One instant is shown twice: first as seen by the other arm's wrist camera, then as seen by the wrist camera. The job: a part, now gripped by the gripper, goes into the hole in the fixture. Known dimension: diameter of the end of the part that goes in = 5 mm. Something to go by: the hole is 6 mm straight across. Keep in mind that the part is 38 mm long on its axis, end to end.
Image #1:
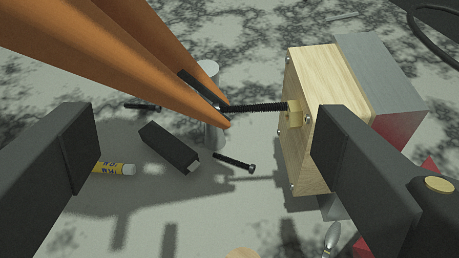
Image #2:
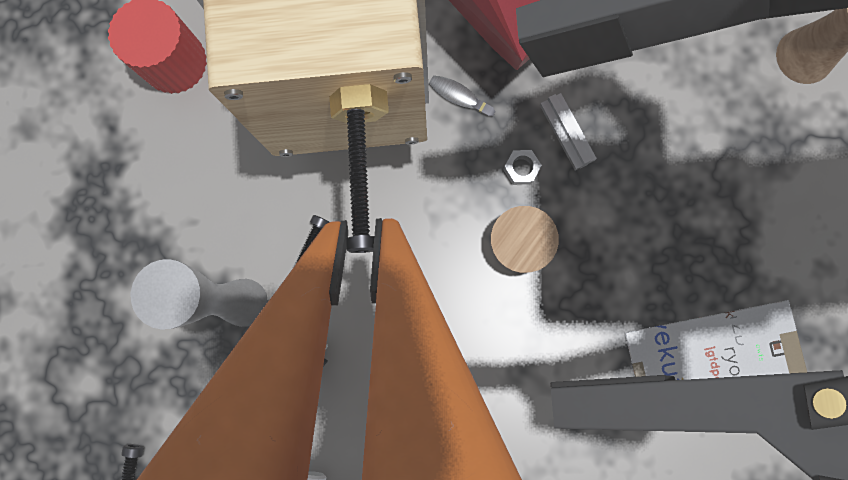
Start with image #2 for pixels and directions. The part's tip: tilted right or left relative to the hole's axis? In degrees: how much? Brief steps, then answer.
Tip at [355, 110]
30 mm back along its center line: [360, 221]
If it were straight, that would be at [365, 221]
The difference has a component of 4.6 px left
At about 3.84 px/mm, that's 4.6 / 3.84 = 1.2 mm
Its tail end leans asin(1.2 / 30) = 2° that way, so its tip points right
=> 2° right
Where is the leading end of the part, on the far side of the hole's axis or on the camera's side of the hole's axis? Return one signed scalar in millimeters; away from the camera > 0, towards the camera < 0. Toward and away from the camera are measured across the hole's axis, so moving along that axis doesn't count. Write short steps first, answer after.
Image #2: tip at [355, 110], hole at [359, 116]
Image #1: tip at [287, 106], hole at [286, 115]
Let g be the gap along the axis, d the offset away from image #2's camera, and s the offset to the right in image #2
s ≈ -1.1 mm
In image #2 it looks -1.4 mm out along the axis: 0.96 g + 0.29 d = -1.4
In image #1 it looks -4.7 mm across the axis (down is positive): 0.59 d + 0.81 s = -4.7
Solving: g = 0.5 mm, d = -6.5 mm
=> -6.5
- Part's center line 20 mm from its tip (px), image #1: [247, 108]
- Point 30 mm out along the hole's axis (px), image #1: [229, 121]
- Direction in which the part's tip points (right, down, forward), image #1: [1.00, -0.05, 0.00]
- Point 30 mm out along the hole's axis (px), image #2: [369, 223]
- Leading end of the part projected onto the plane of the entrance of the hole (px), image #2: [355, 109]
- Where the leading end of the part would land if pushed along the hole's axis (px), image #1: [287, 106]
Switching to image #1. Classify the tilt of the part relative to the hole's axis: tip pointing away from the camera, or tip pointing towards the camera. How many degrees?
1° towards
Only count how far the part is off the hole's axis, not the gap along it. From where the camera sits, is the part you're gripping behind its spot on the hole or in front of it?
In front
